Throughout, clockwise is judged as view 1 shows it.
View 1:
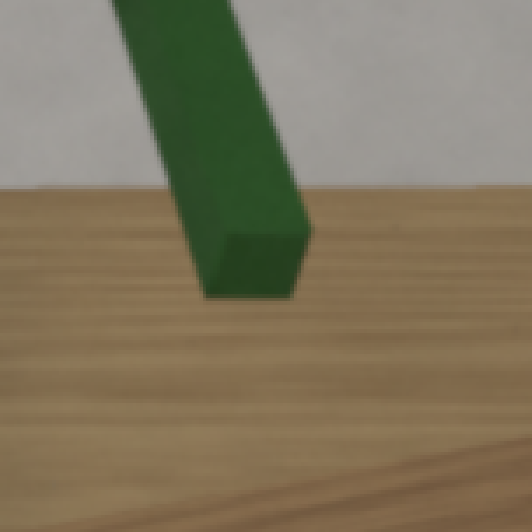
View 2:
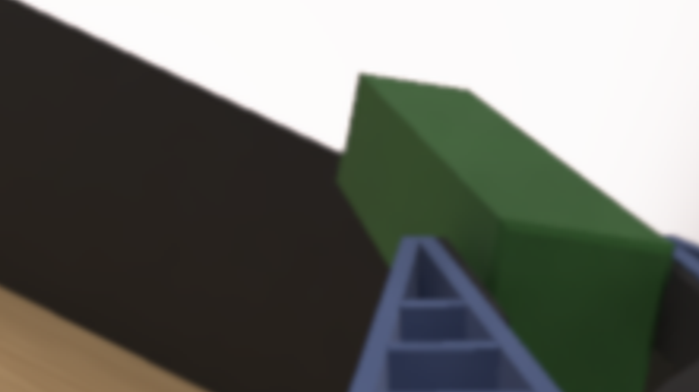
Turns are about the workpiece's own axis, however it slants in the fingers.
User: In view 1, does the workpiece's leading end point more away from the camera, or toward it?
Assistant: toward

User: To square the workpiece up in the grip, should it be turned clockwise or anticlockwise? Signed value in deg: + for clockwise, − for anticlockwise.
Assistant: 10

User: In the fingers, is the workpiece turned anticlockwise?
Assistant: yes
